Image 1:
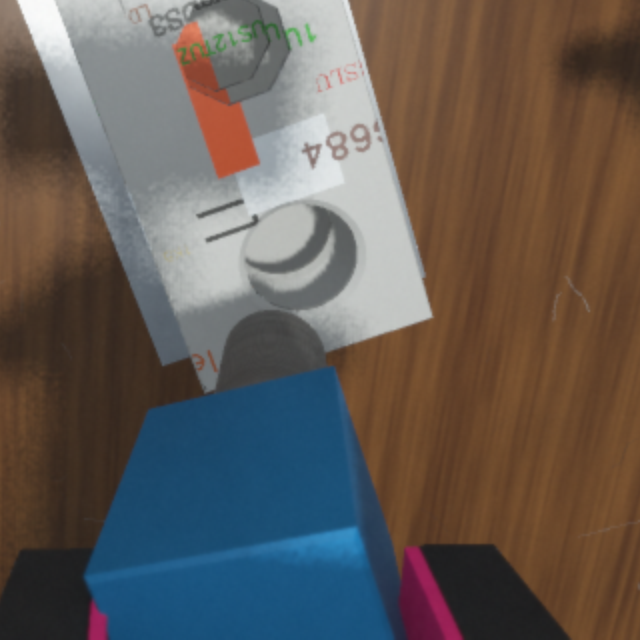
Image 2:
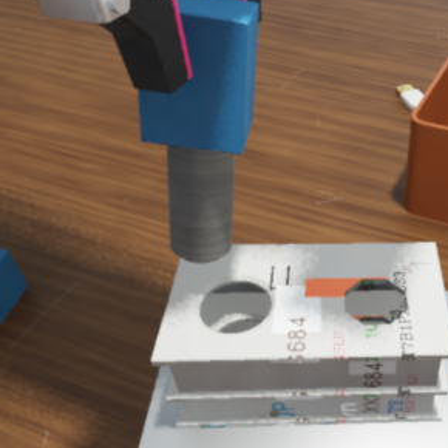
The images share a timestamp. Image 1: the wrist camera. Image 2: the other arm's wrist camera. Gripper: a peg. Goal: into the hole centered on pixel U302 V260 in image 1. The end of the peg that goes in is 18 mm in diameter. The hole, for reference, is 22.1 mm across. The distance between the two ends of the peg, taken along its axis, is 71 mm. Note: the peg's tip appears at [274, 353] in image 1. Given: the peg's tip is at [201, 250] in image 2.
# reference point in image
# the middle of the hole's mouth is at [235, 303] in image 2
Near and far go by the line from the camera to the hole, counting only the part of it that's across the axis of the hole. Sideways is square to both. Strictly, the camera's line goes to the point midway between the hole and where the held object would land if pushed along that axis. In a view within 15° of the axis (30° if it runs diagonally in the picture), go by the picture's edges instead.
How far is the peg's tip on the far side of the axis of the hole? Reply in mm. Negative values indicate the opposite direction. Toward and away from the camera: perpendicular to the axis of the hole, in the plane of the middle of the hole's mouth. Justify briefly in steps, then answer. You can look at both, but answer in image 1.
Image 1: leading end at [274, 353], hole at [302, 260]
Image 2: leading end at [201, 250], hole at [235, 303]
Let g be the gap along the axis, d the offset away from image 1's camera, and s the offset to the right in image 1
s ≈ -12.7 mm
In image 1 it looks 11.3 mm out along the axis: 0.42 g + 0.9 d + 0.09 s = 11.3
In image 2 it looks 18.0 mm out along the axis: 0.68 g + 0.09 d - 0.72 s = 18.0
Solving: g = 11.9 mm, d = 8.3 mm
Final answer: 8.3
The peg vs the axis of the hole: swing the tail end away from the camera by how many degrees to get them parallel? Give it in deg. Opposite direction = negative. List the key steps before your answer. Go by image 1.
Leading end at [274, 353]
50 mm back along its center line: [265, 529]
If it were straight, that would be at [361, 564]
The difference has a component of 61.9 px closer to the camera
At about 7.32 px/mm, that's 61.9 / 7.32 = 8.5 mm
Its tail end leans asin(8.5 / 50) = 10° that way, so its leading end points farther from the camera
Final answer: 10
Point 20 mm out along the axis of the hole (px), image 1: [331, 304]
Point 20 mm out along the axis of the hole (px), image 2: [225, 256]
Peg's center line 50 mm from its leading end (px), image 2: [201, 89]
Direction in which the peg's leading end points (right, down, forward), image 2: [-0.16, 0.83, 0.54]
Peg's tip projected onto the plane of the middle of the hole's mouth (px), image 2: [207, 277]
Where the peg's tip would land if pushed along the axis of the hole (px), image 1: [262, 324]
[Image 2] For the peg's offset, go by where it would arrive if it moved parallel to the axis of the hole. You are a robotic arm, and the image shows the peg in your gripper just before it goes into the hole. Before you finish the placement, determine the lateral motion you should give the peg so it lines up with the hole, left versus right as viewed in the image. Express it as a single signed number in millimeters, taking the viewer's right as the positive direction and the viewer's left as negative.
+6.3 mm
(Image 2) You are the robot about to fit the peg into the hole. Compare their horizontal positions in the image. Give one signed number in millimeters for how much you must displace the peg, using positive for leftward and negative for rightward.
-6.3 mm
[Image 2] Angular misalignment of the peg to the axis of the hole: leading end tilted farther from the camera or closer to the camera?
Closer
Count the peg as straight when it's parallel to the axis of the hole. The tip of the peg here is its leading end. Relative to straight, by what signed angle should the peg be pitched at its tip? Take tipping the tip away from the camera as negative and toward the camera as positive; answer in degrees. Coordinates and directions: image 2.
-8°
